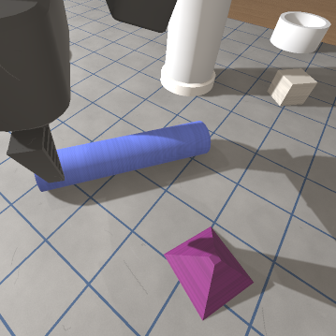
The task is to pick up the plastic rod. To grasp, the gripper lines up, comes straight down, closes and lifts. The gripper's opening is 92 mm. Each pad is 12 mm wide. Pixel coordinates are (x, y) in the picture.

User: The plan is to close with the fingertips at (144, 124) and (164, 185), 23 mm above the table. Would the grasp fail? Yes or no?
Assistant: No
